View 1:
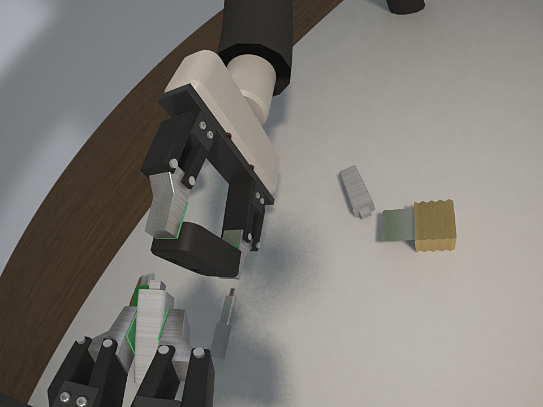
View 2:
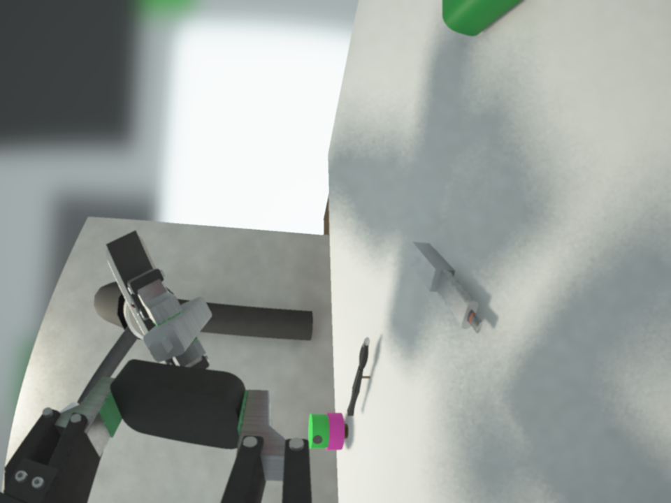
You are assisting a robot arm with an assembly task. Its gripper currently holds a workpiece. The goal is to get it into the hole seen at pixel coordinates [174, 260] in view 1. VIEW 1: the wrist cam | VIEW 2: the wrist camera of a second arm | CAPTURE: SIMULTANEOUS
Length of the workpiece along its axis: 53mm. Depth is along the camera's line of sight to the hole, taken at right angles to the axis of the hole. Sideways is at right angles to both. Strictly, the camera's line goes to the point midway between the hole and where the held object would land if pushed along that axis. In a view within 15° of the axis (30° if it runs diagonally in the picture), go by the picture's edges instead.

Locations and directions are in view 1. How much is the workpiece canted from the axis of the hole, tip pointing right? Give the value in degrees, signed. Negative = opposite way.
-5.4
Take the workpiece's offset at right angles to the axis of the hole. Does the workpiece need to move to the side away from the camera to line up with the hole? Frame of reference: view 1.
Yes
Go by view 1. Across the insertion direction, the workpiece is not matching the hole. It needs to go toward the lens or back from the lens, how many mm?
Back from the lens, 4.7 mm.
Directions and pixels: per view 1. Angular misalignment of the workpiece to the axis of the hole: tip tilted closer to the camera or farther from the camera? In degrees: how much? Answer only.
farther, 8.6°
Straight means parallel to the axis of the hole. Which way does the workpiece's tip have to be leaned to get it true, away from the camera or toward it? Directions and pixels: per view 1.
Toward
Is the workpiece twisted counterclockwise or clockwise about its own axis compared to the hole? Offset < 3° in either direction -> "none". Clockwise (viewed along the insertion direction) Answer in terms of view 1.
clockwise
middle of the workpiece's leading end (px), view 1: (158, 282)
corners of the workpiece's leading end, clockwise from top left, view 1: (150, 279), (160, 280), (165, 284), (155, 284)
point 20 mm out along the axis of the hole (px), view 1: (167, 295)
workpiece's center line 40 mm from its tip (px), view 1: (153, 357)
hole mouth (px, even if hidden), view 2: (160, 374)
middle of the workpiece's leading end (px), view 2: (157, 350)
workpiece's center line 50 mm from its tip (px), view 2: (193, 313)
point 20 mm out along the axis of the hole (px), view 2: (178, 347)
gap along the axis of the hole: 14.3 mm
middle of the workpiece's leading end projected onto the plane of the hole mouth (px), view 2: (144, 369)
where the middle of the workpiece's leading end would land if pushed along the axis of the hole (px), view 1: (163, 256)
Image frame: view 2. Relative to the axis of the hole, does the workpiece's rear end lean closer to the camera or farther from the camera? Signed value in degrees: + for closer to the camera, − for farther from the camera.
-9.2
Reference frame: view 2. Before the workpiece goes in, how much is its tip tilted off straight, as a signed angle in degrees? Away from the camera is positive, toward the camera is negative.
-9.2°
